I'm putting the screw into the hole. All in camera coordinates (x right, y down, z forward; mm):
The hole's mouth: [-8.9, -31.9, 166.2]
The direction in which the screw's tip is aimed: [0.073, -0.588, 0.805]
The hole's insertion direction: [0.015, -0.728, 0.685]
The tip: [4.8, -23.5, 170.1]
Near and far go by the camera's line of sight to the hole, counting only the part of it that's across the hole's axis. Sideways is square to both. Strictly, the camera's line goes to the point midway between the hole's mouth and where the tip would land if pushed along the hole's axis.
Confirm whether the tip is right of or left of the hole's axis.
right
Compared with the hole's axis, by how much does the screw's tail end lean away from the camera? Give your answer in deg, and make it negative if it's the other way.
-10
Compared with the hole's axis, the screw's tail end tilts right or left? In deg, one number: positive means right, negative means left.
-4
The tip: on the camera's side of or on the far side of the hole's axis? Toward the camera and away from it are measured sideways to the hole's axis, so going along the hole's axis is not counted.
far side
